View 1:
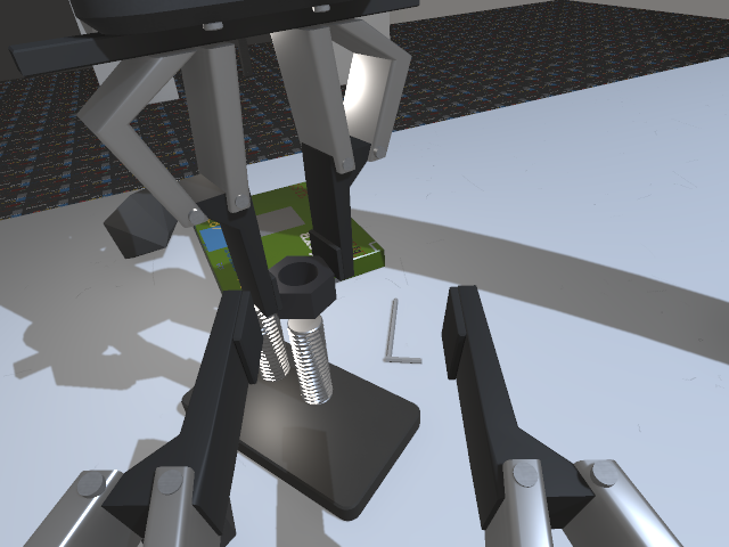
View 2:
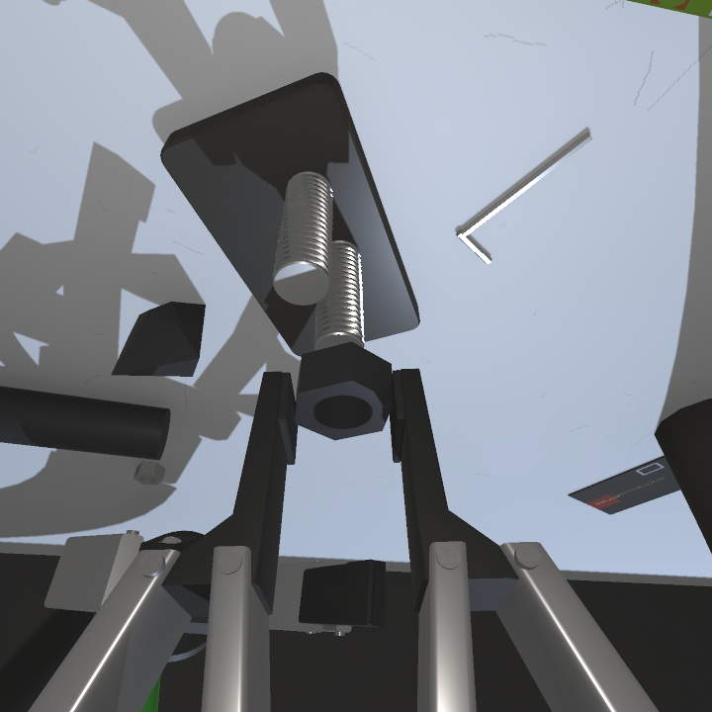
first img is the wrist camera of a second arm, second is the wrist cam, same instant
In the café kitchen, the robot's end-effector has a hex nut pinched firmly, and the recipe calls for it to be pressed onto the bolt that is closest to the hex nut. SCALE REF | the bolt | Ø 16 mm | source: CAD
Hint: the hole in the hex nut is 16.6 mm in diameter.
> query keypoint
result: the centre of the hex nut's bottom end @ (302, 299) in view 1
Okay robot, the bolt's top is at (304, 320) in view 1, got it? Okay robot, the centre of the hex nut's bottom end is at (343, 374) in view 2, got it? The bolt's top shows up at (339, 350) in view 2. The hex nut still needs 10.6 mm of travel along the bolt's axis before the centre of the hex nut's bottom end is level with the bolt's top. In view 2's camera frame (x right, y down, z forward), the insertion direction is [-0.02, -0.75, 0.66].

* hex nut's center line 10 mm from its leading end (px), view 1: (299, 280)
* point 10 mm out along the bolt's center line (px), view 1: (301, 303)
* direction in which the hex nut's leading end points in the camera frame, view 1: [0.05, 0.80, 0.59]
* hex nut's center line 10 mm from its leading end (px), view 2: (342, 402)
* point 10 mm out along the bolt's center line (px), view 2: (338, 375)
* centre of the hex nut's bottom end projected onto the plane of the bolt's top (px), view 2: (343, 347)
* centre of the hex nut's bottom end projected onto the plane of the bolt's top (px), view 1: (305, 318)
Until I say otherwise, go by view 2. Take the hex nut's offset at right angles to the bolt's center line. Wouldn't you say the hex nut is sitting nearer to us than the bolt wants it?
Yes
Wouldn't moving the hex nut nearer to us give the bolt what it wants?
No
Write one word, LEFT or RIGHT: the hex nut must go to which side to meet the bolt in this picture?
LEFT
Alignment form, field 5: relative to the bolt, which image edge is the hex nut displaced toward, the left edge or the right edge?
Right edge
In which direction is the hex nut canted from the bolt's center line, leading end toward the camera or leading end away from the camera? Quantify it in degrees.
toward, 1°
